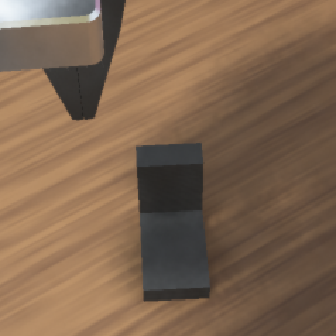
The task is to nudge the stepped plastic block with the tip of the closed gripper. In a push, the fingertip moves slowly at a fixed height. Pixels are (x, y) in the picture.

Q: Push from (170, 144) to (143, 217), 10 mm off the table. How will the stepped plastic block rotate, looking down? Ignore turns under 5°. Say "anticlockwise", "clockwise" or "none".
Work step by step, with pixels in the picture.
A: In the picture, it goes mostly down.
The center of mass is at (171, 214). Projected to the push's height, it's at (171, 222).
The push's line passes left of the center of mass.
Pushing down, left of the center of mass, turns it counterclockwise.
Answer: anticlockwise
